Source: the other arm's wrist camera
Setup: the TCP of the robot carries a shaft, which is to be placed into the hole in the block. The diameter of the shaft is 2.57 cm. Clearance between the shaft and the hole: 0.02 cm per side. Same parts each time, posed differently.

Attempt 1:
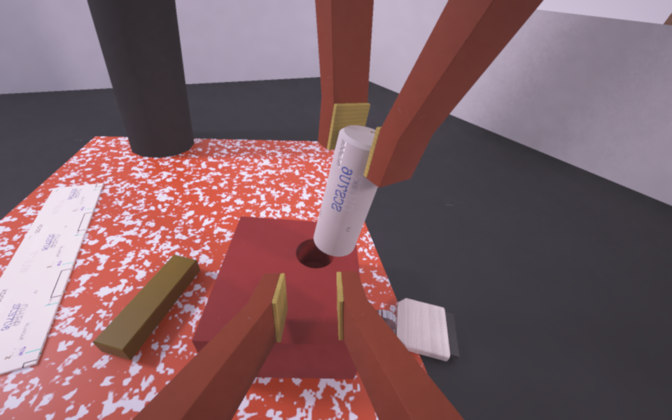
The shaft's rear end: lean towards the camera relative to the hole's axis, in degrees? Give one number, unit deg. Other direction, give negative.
-2
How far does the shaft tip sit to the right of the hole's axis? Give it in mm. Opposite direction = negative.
+10.8
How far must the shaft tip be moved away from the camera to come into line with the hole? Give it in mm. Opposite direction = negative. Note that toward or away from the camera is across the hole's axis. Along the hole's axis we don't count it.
+5.3
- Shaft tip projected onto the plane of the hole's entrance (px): (330, 260)

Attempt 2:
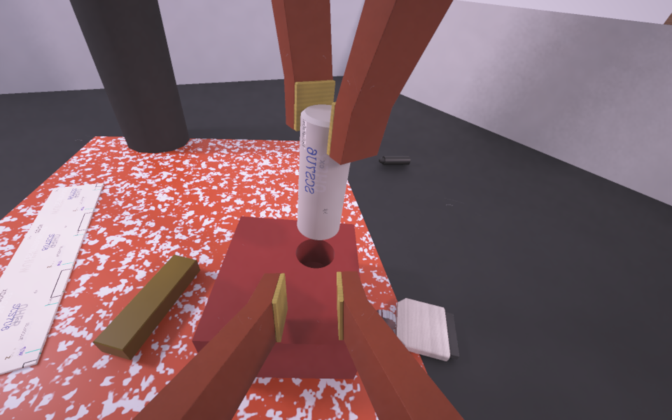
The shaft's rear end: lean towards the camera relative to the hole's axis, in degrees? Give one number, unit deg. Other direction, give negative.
0
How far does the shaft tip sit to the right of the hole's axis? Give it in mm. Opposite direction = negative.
+0.1
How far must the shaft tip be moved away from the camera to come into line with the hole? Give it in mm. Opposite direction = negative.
-0.1
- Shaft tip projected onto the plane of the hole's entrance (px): (315, 252)

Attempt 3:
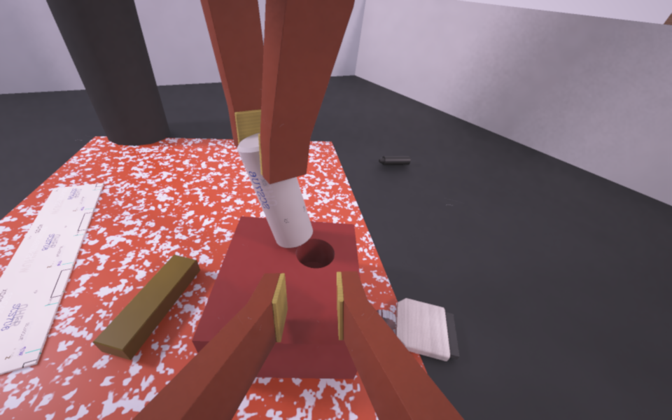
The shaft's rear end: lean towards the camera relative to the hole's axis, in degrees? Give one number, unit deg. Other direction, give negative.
-4
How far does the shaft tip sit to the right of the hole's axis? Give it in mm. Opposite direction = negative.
-14.4
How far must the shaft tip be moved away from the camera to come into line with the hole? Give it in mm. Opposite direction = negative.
-10.3
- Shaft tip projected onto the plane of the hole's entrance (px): (294, 240)

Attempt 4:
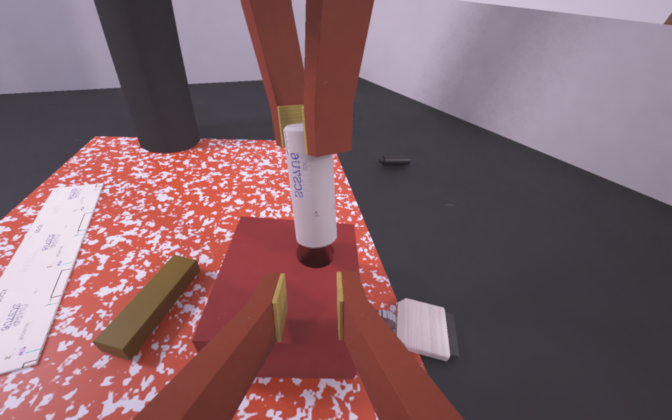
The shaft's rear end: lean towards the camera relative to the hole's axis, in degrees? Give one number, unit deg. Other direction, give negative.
-16
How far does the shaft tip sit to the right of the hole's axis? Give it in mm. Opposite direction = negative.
0.0
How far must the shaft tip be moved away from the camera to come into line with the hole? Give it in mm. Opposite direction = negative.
0.0
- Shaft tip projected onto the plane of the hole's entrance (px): (315, 252)

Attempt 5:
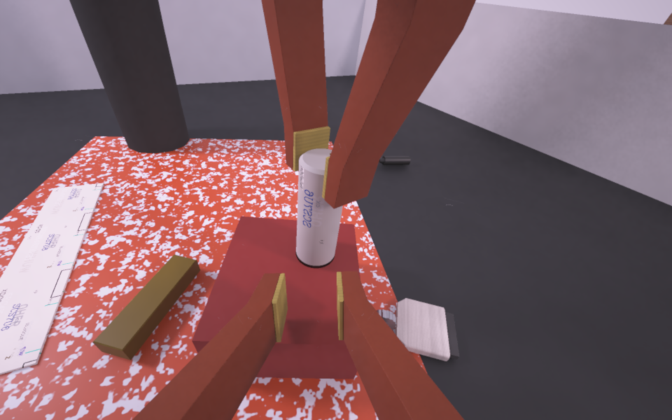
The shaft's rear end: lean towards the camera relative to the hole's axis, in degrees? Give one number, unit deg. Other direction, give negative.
0
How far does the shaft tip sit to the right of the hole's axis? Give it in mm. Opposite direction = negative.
0.0
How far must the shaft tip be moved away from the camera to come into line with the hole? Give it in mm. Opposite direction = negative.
0.0
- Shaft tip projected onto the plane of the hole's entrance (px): (315, 252)
